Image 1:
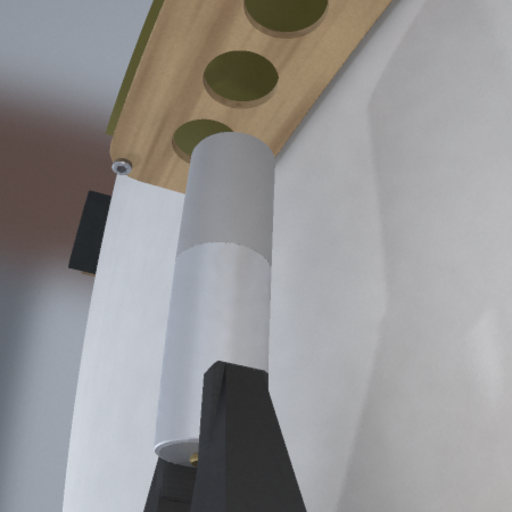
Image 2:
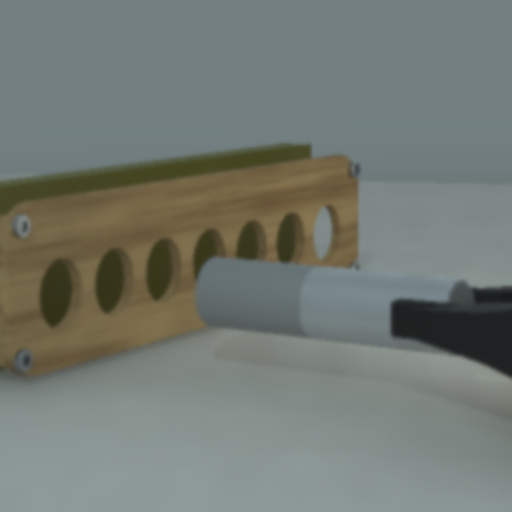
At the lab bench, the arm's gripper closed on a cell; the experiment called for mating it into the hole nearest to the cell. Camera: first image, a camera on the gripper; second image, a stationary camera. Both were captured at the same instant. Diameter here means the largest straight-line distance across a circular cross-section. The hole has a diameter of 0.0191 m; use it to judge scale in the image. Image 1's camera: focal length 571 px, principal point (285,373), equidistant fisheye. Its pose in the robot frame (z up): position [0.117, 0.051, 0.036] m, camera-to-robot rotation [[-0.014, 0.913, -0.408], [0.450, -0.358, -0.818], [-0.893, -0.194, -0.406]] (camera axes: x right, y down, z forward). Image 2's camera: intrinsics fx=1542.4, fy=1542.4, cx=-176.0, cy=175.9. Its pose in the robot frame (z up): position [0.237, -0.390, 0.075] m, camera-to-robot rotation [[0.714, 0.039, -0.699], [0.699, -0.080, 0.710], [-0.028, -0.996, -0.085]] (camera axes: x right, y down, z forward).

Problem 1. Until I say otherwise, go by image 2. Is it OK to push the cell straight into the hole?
Yes. It's lined up and straight, so guide it straight in.
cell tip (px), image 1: (233,161)
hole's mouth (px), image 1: (240,80)
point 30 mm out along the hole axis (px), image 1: (232,161)
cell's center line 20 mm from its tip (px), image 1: (226,232)
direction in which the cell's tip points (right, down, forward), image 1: [0.01, -0.91, 0.40]
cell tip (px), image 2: (212,291)
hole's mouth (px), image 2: (114,281)
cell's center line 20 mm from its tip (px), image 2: (282,299)
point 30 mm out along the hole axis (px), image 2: (211,291)
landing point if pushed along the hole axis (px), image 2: (115,281)
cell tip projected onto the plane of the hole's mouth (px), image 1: (241,79)
